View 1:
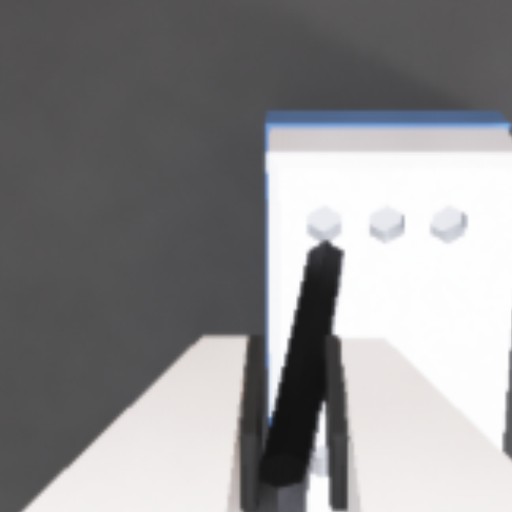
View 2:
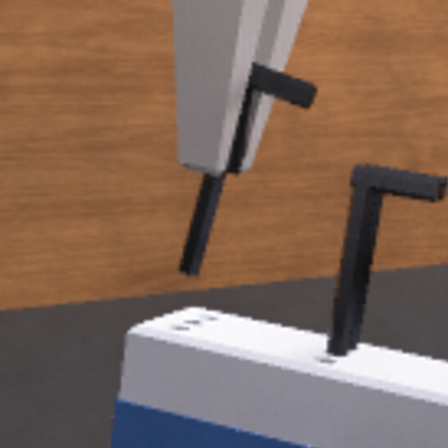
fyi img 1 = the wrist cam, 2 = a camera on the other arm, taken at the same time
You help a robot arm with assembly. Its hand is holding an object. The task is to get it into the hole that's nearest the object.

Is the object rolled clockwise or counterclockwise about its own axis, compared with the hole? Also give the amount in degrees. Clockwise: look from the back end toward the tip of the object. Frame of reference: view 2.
0°
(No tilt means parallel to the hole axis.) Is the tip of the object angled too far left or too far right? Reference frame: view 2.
Too far left
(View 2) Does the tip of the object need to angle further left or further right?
Further right
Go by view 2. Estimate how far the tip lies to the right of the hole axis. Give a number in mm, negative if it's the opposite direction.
0.5
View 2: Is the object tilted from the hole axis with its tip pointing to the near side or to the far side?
far side
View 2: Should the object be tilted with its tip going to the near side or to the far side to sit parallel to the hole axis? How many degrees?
10° to the near side
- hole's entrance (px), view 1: [324, 224]
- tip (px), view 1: [326, 257]
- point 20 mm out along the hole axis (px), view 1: [327, 267]
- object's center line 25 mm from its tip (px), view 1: [307, 357]
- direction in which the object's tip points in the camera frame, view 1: [0.11, -0.57, 0.82]
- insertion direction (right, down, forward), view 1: [0.00, -0.40, 0.92]
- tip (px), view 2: [188, 272]
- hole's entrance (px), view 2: [179, 327]
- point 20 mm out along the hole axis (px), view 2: [188, 248]
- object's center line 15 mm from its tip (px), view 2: [203, 216]
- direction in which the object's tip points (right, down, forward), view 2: [-0.28, 0.87, 0.40]
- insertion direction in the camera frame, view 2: [-0.15, 0.96, 0.25]
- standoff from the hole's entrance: 14.1 mm
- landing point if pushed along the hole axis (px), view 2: [181, 328]
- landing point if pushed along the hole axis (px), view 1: [324, 228]
